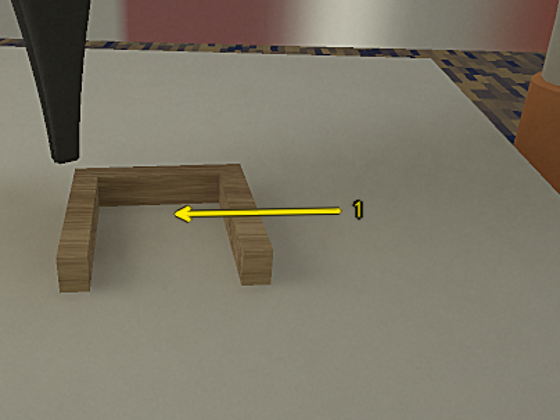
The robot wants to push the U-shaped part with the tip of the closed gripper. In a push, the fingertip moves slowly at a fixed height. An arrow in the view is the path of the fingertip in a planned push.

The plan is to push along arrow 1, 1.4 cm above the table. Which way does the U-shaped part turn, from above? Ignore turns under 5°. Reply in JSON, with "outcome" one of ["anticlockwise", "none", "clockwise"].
{"outcome": "clockwise"}
